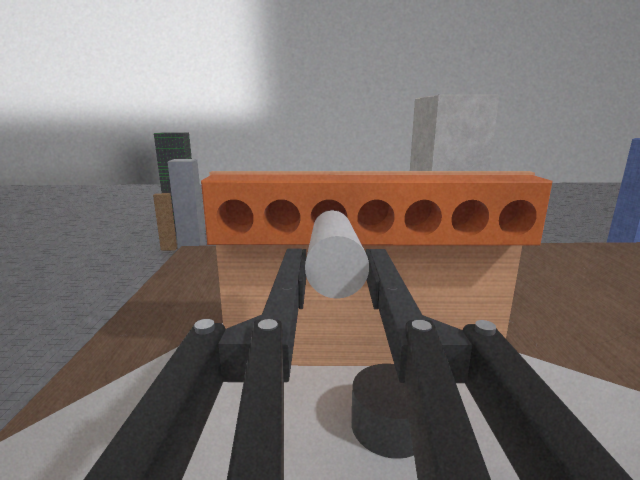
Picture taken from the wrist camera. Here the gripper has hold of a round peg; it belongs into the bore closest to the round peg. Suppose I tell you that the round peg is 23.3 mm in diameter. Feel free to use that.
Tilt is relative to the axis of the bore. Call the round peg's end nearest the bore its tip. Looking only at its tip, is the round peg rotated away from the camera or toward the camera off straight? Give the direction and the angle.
Away from the camera, 9°
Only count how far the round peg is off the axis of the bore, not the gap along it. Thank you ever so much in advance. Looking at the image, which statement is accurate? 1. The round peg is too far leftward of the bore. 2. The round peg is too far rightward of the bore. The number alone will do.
2
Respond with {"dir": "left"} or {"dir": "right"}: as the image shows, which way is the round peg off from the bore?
{"dir": "right"}
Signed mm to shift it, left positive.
1.6 mm
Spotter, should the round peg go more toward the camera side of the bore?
Yes
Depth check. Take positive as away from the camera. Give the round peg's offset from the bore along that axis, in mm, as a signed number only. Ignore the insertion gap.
+2.1
